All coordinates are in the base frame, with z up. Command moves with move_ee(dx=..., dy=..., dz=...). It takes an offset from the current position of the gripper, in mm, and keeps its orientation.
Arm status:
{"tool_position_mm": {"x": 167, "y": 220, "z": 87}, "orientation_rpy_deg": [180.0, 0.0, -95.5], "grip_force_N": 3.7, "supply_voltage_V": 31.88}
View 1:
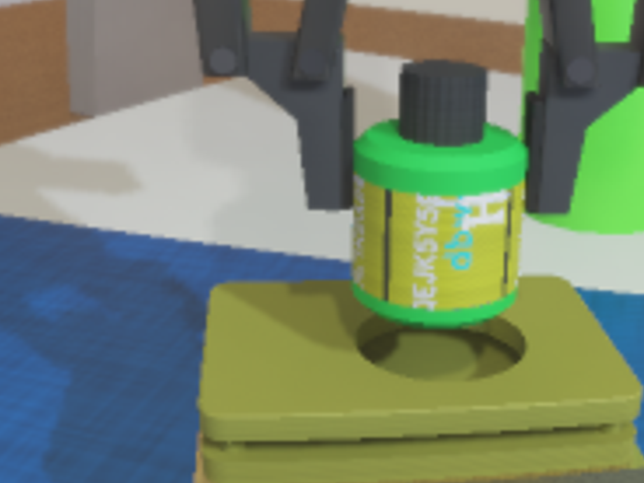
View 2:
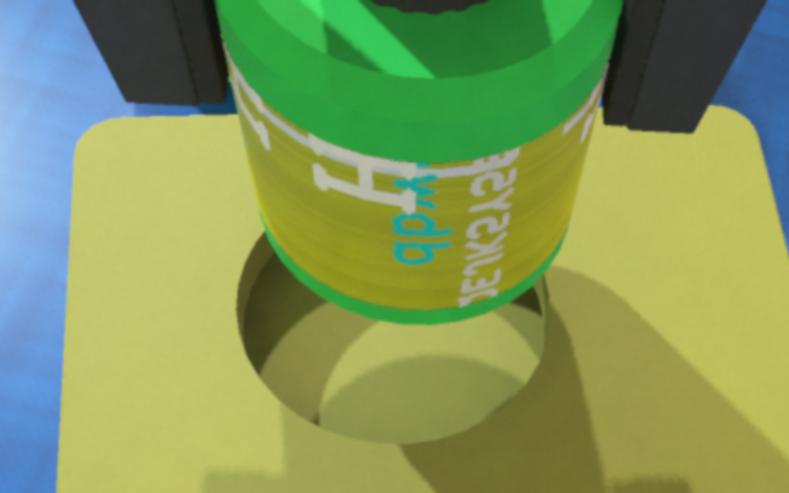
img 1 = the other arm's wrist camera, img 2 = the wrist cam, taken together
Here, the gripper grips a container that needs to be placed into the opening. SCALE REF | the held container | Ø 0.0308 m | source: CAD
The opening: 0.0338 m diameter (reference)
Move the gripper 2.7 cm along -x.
move_ee(dx=-27, dy=0, dz=0)
